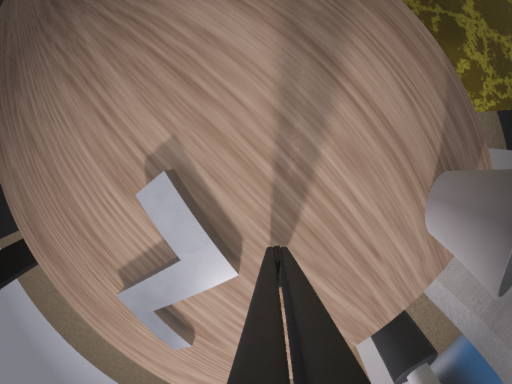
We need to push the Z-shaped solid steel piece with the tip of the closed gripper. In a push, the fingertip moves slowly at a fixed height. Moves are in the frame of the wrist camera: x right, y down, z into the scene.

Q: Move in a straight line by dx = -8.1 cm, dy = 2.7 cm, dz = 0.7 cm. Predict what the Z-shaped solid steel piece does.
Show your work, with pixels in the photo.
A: The push goes from (276, 258) to (162, 284).
In the photo, it goes mostly left.
The center of mass is at (168, 284).
The push's line passes through the center of mass.
Pushing left, through the center of mass, slides it with almost no turn.
Answer: It slides along with almost no turn.

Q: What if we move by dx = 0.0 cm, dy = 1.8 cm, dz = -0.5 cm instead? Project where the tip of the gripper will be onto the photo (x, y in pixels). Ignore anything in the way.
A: (276, 286)

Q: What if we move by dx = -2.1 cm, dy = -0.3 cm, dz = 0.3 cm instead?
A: (241, 251)

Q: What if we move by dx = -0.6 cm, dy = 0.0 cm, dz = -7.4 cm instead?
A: (278, 342)
